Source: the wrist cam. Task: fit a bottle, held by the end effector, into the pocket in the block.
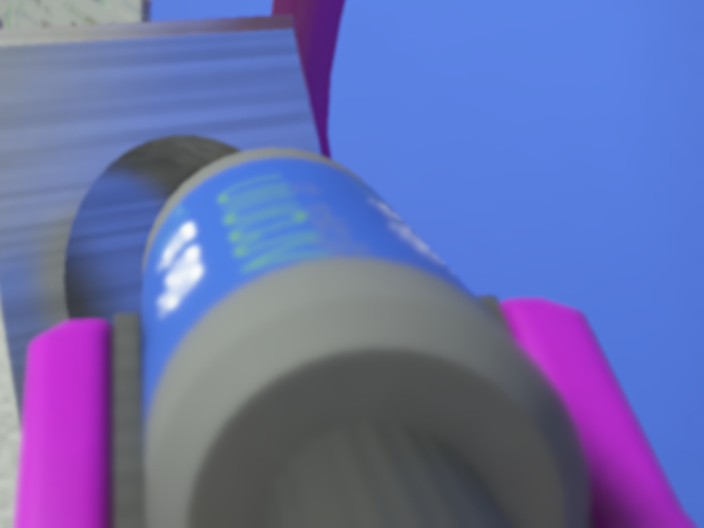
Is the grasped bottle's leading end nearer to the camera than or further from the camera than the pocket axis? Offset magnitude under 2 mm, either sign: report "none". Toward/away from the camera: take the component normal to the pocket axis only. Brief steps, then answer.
Leading end at (270, 270), pocket at (199, 281)
Gap along the axis ≈ 10.2 mm
Pushed straight in, it lands at (209, 279)
Its miss has a component of 10.1 px further from the camera
Scale that way ≈ 8.75 px/mm
Offset = 10.1 / 8.75 = 1.2 mm
Answer: none

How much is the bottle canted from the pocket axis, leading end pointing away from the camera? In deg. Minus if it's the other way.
32

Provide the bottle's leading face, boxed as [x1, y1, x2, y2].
[165, 166, 376, 370]

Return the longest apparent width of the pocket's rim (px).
303 px

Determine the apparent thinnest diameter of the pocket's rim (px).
252 px

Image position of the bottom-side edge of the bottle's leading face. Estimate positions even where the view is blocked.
(285, 369)

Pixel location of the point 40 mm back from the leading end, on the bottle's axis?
(355, 479)

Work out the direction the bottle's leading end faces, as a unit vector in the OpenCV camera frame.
[-0.01, -0.15, 0.99]

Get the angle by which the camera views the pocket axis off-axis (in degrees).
33°

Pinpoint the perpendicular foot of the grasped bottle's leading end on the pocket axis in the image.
(260, 272)

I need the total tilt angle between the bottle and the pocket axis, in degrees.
36°
